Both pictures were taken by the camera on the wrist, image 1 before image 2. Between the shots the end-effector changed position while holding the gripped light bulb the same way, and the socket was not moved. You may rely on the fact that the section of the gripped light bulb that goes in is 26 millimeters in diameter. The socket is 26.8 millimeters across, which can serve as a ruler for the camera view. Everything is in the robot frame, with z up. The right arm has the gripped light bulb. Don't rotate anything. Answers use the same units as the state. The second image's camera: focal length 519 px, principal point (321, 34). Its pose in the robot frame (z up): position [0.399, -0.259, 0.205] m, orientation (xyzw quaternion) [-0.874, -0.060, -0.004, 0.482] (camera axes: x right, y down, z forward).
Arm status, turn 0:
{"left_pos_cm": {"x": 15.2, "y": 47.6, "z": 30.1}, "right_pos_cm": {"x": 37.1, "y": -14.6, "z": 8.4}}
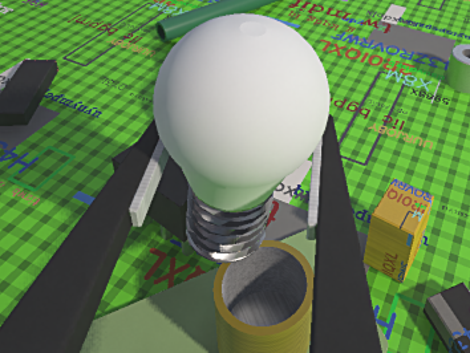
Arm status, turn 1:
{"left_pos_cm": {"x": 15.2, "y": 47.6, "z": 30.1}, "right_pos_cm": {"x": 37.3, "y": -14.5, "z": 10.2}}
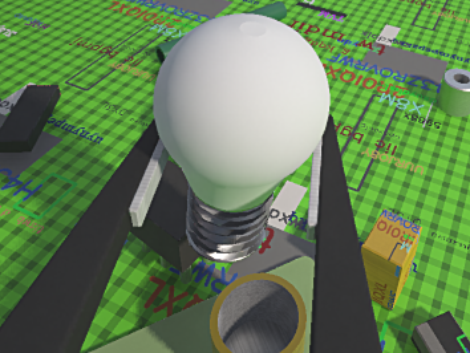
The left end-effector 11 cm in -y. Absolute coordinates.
{"x": 15.2, "y": 36.6, "z": 30.1}
